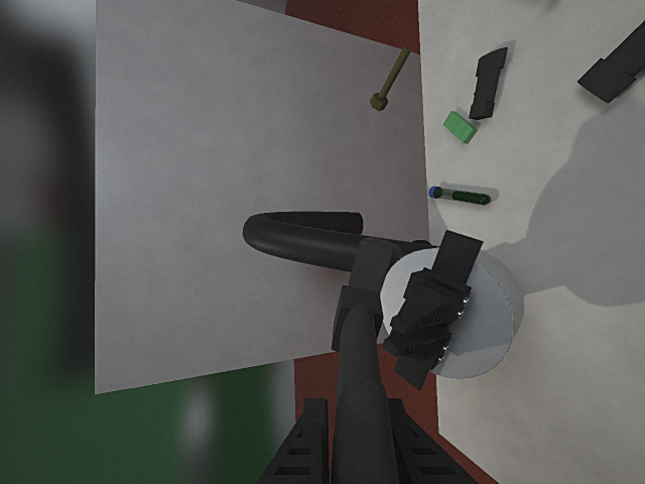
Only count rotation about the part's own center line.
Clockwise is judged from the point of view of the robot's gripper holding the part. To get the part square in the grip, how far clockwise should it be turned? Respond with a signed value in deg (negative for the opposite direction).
-9
